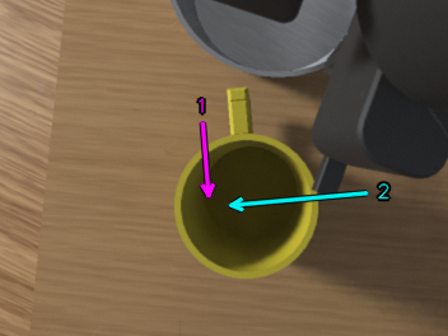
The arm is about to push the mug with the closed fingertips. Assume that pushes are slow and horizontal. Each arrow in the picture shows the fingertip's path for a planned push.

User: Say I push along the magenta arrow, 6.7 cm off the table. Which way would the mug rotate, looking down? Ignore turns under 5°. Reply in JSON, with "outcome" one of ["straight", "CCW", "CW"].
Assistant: {"outcome": "CCW"}

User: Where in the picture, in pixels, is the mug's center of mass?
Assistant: (248, 187)

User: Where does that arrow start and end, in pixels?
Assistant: From (202, 123) to (208, 195)
